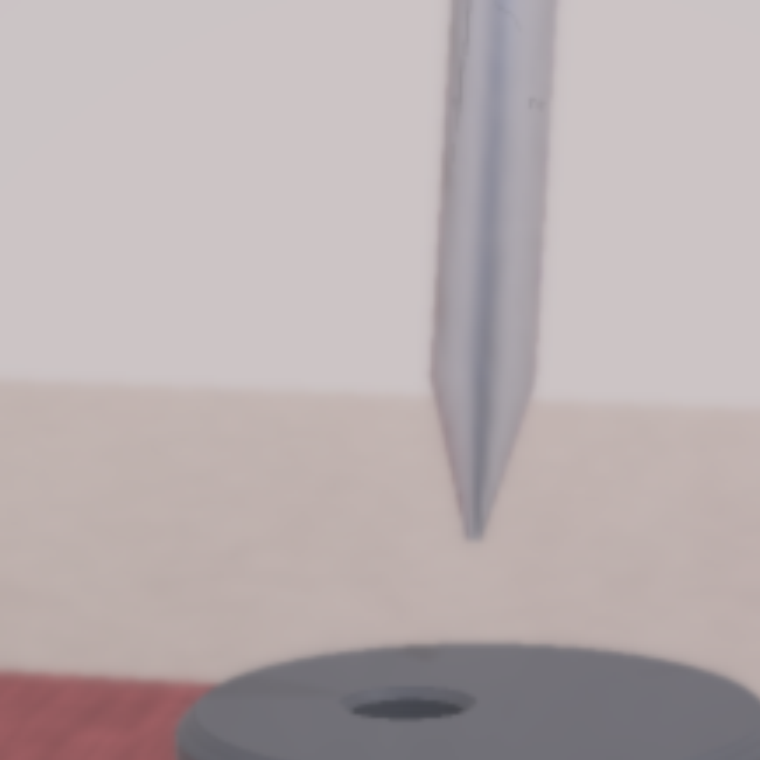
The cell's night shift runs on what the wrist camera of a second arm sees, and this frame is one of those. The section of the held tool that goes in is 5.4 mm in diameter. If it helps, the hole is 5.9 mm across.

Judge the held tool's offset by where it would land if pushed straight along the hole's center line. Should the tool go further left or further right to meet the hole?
left
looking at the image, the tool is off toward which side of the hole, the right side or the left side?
the right side
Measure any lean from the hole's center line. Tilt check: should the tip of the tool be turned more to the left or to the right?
right
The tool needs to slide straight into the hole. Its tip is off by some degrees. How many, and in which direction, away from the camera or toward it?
8.9 degrees, toward the camera.
